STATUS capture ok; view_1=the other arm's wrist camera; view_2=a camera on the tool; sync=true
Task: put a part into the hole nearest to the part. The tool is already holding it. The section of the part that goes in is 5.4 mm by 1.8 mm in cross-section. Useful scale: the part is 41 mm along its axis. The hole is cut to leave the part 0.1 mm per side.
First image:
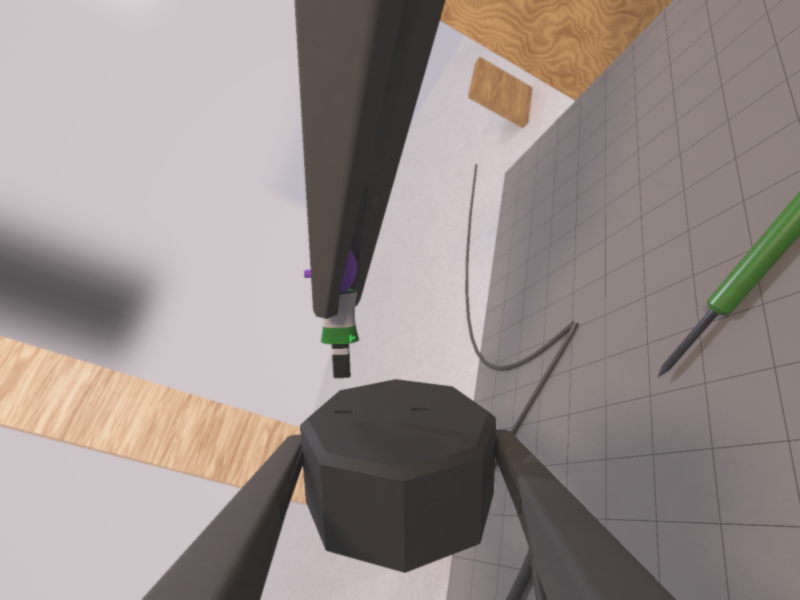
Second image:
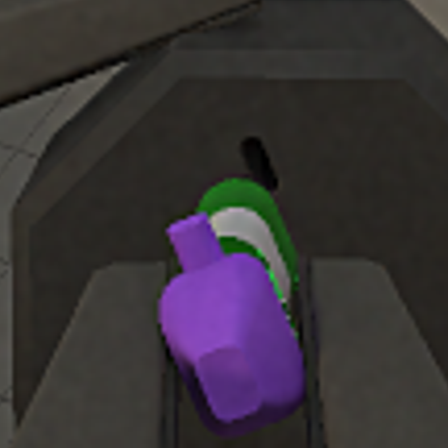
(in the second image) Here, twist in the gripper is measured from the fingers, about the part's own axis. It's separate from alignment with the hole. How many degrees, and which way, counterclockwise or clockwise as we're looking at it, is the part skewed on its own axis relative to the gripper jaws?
22 degrees counterclockwise
